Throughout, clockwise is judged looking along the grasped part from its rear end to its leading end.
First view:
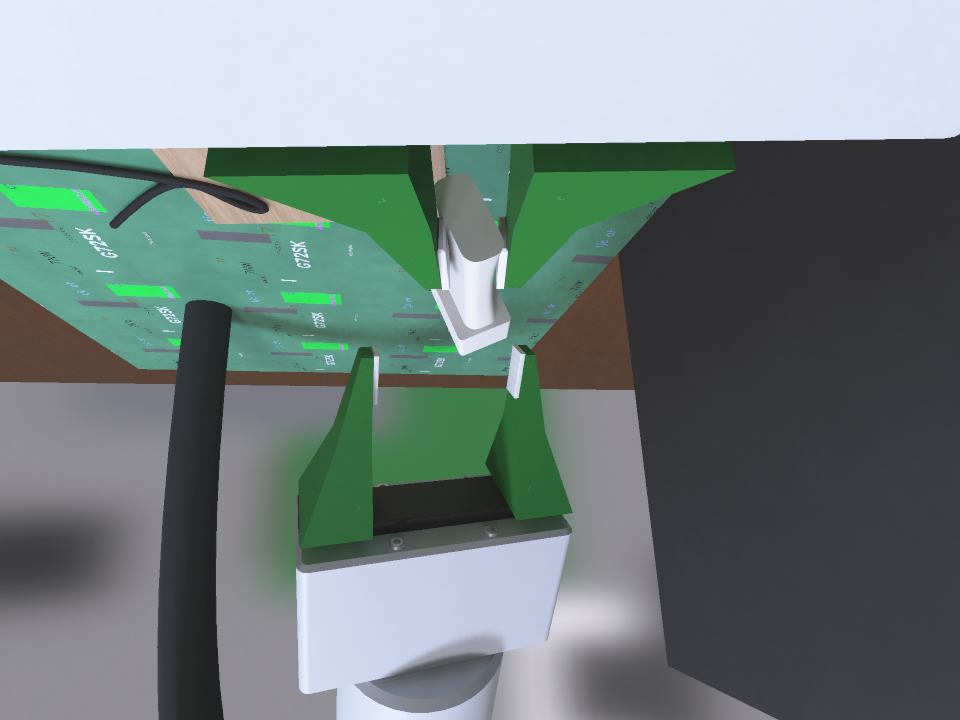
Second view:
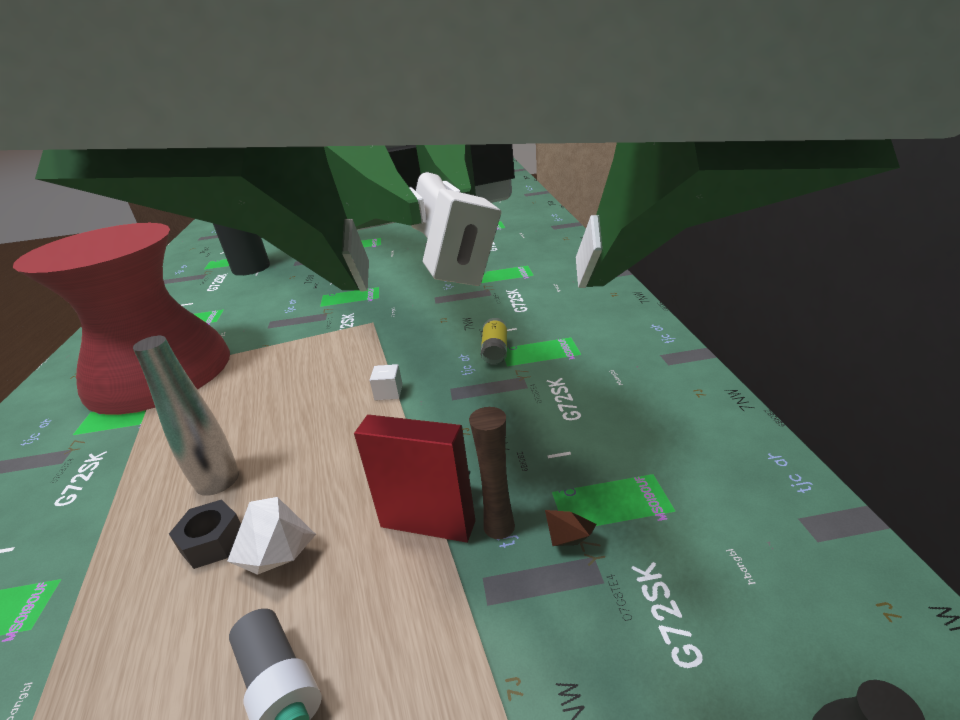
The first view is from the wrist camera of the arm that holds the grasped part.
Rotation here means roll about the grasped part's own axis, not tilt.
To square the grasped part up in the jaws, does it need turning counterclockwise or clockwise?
clockwise
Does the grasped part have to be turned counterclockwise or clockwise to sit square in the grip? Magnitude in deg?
clockwise, 23°
